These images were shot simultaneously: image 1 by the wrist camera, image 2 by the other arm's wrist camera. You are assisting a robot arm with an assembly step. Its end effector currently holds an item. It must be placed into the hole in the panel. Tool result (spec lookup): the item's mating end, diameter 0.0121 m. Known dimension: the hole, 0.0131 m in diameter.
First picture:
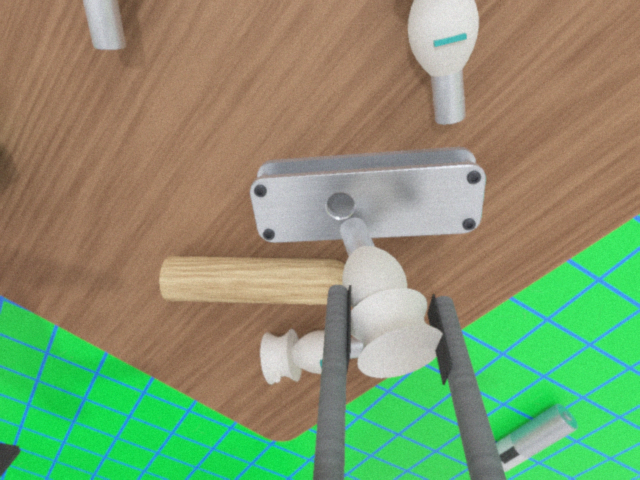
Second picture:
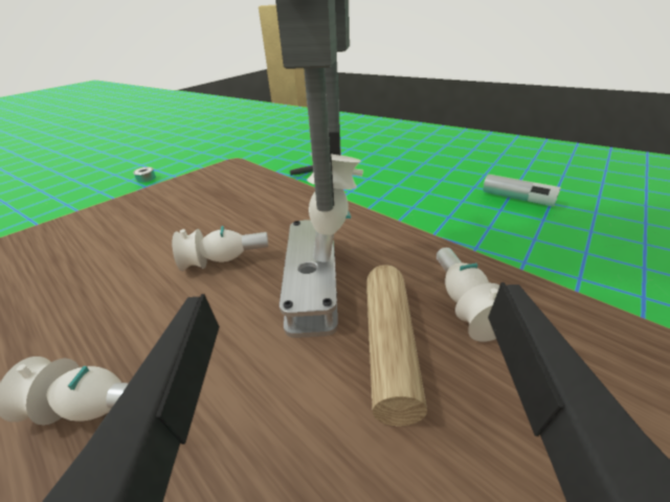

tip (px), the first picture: (352, 227)
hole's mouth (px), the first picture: (340, 206)
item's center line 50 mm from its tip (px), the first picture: (385, 311)
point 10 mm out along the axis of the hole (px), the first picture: (339, 216)
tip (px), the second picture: (321, 258)
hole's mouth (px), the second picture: (307, 267)
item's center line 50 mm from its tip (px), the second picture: (331, 186)
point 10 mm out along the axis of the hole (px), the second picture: (306, 255)
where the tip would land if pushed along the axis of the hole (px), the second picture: (321, 262)
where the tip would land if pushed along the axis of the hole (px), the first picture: (352, 223)

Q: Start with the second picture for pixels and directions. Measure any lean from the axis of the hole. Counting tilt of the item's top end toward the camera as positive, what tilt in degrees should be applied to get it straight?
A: 13°

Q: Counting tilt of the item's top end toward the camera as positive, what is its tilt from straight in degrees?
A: -13°

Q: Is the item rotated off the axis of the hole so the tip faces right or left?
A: left

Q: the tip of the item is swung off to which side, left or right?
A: left

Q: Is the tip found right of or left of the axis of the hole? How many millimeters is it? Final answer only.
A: right, 10 mm

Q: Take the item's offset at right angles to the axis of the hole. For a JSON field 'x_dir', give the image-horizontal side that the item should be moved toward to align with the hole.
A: left

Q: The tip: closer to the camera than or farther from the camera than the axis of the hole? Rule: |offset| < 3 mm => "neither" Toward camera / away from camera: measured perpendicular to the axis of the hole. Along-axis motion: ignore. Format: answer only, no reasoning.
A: farther

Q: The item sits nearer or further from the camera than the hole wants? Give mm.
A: Further, 4 mm.

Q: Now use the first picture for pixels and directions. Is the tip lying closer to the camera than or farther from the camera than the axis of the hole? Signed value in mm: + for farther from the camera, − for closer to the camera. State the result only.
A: 9

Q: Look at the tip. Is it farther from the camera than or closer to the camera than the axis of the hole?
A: farther
